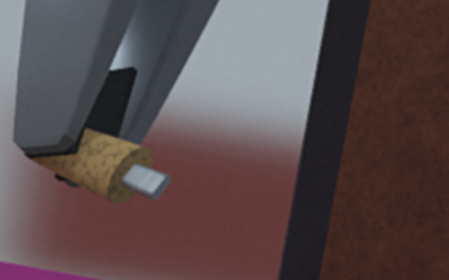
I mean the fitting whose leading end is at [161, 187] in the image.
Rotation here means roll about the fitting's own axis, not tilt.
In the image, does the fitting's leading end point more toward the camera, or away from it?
toward
